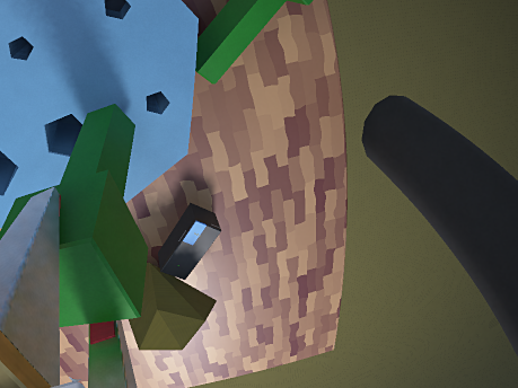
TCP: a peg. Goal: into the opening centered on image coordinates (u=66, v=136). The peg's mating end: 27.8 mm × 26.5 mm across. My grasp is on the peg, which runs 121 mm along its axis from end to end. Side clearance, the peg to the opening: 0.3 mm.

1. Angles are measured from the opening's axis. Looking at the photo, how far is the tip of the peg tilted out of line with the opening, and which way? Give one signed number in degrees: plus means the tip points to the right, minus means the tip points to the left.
6°
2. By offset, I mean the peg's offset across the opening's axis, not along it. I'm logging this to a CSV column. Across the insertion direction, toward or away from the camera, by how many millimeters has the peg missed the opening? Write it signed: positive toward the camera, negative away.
13
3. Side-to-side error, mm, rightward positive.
24 mm
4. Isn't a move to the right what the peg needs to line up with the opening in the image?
No
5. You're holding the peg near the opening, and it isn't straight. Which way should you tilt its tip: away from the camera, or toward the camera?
away
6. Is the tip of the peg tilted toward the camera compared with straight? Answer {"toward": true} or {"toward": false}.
{"toward": true}
